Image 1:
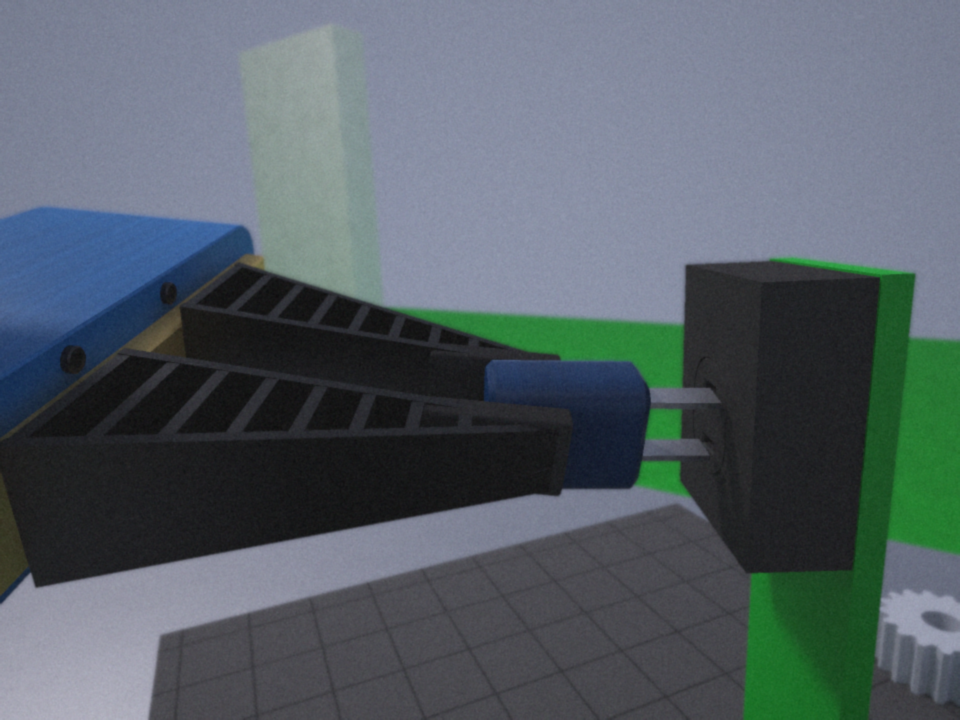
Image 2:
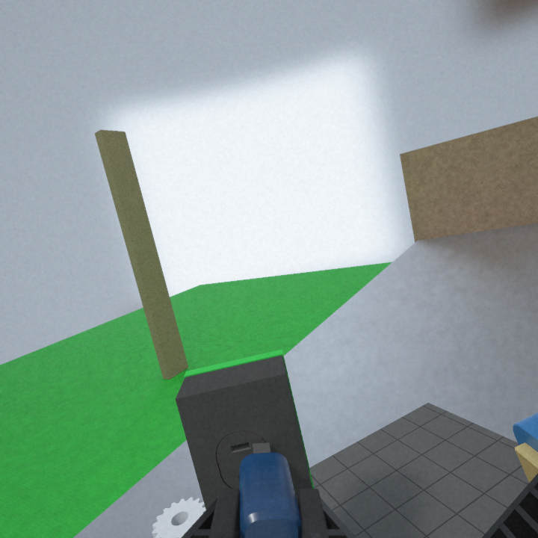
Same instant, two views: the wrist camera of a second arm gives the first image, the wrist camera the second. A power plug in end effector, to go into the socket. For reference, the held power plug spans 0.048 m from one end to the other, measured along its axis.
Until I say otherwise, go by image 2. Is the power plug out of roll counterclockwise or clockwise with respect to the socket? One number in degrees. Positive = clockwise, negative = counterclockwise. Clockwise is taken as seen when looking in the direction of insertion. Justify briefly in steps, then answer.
Across its leading end, its midline runs from [253, 460] to [269, 459]
Matched to the socket, that would run from [253, 462] to [268, 458]
So it's rolled about 13° clockwise
Answer: 13

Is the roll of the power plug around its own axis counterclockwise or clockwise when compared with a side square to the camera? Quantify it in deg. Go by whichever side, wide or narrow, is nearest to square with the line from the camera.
6 deg clockwise

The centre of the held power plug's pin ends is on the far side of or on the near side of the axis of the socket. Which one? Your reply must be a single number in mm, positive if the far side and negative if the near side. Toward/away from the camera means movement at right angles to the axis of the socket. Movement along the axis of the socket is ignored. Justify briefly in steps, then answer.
Image 2: leading end at [261, 460], socket at [244, 461]
Image 1: leading end at [710, 424], socket at [708, 415]
Let g be the gap along the axis, d the offset away from image 2's camera, and s the offset to the right in image 2
s ≈ 6.6 mm
In image 2 it looks -0.8 mm out along the axis: 0.57 g + 0.82 d - 0.03 s = -0.8
In image 1 it looks -0.3 mm out along the axis: 0.95 g + 0.17 d - 0.26 s = -0.3
Solving: g = 1.9 mm, d = -2.0 mm
Answer: -2.0

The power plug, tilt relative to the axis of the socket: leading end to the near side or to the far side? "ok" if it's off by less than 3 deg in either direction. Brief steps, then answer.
If it were straight, the power plug would be seen about 35° from end-on
It's seen about 30° from end-on
Its back end leans 35 - 30 = 5° to the near side, so its leading end points to the far side
Answer: Far side

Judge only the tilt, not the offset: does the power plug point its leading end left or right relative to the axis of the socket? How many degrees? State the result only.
3 deg left

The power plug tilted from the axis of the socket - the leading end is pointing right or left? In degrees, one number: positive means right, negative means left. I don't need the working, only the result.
-3
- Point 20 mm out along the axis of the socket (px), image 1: [617, 419]
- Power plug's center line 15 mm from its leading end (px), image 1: [640, 424]
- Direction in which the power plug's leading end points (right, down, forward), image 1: [1.00, 0.01, 0.05]
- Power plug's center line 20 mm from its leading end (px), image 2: [264, 493]
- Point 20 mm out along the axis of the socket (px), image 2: [242, 498]
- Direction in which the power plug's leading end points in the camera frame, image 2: [-0.08, -0.06, 0.99]
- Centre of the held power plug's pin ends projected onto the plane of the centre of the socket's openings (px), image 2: [261, 457]
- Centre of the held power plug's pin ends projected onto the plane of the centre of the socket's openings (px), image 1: [719, 424]

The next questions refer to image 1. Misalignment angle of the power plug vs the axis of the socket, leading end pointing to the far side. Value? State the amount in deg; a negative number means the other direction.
5

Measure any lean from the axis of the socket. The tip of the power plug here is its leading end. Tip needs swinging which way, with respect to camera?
Toward the camera.
